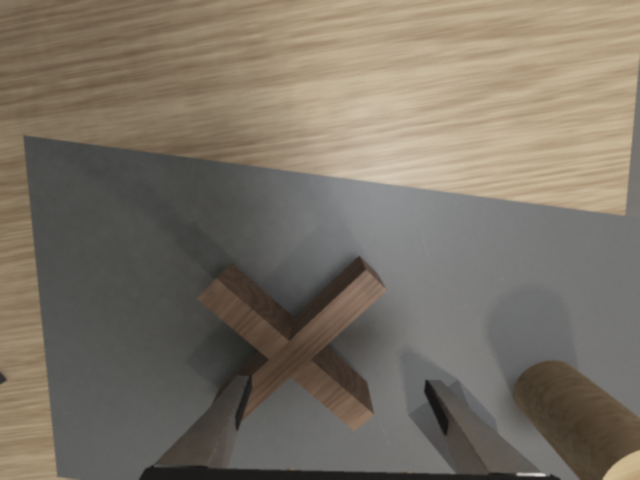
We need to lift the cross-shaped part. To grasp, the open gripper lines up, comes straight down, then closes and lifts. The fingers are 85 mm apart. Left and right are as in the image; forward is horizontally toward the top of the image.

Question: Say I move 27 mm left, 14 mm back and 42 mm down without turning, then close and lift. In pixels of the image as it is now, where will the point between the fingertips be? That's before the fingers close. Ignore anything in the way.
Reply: [292, 355]

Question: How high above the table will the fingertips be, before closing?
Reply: 23 mm

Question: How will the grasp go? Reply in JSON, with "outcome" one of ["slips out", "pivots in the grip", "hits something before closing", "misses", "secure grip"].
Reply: {"outcome": "secure grip"}
